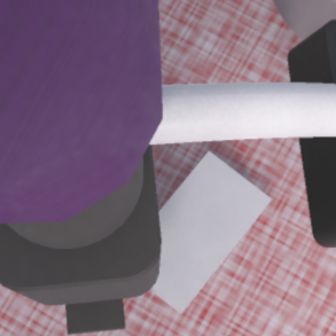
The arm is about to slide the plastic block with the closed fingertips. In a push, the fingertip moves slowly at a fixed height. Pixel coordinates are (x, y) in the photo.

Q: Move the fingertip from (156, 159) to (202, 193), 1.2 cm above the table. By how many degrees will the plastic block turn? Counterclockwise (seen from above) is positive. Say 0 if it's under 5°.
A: -24
